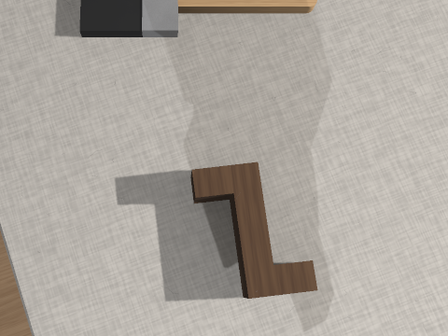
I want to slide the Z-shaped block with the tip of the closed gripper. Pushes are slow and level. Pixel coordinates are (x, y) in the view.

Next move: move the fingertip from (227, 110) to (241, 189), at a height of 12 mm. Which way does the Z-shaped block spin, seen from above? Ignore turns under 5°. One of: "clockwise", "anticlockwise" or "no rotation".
no rotation
